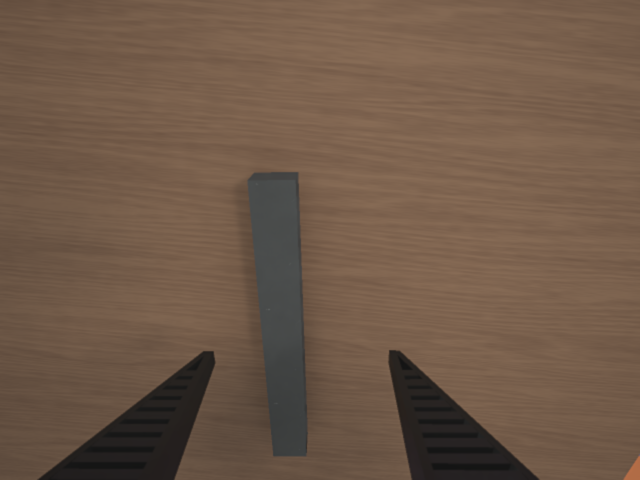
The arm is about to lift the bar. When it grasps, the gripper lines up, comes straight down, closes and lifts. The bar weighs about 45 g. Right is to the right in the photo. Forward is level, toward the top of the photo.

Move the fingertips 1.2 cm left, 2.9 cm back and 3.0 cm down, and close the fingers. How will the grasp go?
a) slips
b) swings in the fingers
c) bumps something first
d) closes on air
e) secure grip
d

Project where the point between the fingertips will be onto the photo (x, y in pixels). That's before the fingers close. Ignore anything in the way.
(281, 360)
